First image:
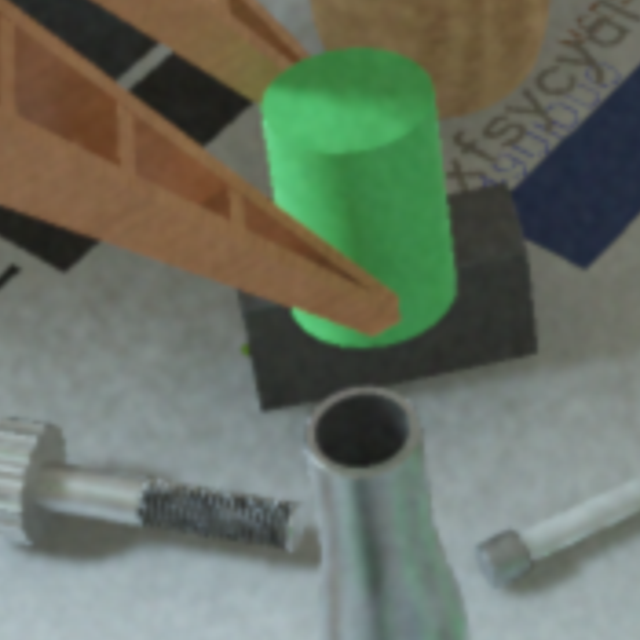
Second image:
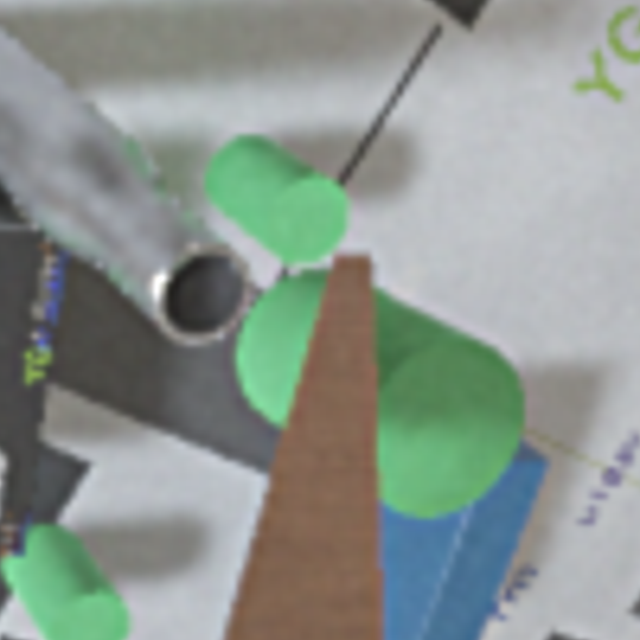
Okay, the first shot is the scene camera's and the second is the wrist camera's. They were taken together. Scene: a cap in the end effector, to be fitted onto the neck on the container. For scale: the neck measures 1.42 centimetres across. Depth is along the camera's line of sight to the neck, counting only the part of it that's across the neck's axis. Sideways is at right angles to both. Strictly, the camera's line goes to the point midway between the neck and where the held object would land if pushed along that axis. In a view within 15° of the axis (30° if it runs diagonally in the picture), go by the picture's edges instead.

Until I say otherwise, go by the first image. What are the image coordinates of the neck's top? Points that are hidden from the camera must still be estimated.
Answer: [362, 430]
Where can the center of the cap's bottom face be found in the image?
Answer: [373, 293]
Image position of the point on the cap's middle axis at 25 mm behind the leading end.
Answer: [351, 124]
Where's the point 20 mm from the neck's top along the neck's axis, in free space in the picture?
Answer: [345, 320]
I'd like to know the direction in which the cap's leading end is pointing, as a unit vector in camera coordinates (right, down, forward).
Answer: [0.05, 0.81, 0.58]
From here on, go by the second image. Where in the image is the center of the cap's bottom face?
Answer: [311, 346]
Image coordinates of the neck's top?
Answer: [204, 295]
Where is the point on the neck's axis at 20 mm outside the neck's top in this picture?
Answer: [277, 362]
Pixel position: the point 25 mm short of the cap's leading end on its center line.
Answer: [427, 417]
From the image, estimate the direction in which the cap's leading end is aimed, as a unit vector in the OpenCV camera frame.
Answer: [-0.54, -0.13, 0.83]
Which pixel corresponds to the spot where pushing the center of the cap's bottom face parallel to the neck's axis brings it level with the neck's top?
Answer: [228, 273]
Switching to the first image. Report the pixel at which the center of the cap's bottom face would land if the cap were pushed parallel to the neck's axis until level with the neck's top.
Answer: [391, 414]
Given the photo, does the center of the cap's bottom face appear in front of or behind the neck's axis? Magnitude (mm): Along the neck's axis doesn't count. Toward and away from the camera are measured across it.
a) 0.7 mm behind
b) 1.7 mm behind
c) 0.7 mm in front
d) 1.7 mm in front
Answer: b
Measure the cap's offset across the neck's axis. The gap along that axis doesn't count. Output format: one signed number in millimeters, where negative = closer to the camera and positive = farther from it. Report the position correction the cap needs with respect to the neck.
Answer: -1.7
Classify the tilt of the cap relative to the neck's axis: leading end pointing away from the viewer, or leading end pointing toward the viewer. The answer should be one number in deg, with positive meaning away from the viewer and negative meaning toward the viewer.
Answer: -8
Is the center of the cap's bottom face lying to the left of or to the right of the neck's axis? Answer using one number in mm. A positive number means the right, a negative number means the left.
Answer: 3.7
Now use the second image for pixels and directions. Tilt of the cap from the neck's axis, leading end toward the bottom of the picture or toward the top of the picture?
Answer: Down
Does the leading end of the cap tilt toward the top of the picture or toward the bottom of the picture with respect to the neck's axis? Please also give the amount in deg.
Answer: Down, 5°
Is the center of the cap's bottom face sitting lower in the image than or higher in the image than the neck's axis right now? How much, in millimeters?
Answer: Higher, 4.1 mm
